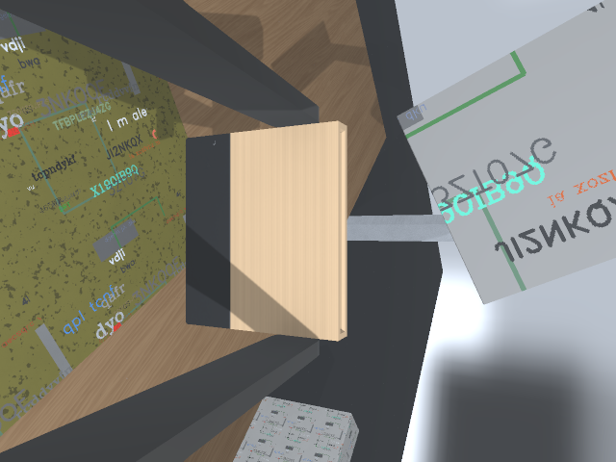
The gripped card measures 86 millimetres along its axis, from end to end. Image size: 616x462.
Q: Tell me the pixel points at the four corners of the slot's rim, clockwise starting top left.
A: (341, 131), (344, 133), (344, 328), (341, 330)
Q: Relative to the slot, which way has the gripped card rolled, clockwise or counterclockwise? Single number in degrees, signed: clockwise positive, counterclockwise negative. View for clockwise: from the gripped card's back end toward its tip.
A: 1
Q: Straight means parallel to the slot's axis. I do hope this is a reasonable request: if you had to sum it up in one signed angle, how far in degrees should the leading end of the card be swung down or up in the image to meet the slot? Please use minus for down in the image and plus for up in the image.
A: +24°
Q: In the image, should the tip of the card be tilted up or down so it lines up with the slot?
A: up
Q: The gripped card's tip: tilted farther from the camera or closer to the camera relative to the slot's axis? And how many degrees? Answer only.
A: Closer, 2°
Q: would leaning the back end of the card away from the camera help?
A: no
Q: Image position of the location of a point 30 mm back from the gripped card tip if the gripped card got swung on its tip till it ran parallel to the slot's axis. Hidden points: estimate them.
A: (571, 203)
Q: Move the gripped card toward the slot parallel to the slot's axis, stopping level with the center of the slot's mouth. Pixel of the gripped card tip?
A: (346, 208)
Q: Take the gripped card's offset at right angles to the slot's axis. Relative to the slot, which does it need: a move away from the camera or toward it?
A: toward
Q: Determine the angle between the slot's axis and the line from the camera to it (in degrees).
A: 69°
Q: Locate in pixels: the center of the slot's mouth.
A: (342, 230)
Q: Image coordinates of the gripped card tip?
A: (438, 206)
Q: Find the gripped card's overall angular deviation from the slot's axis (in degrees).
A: 24°
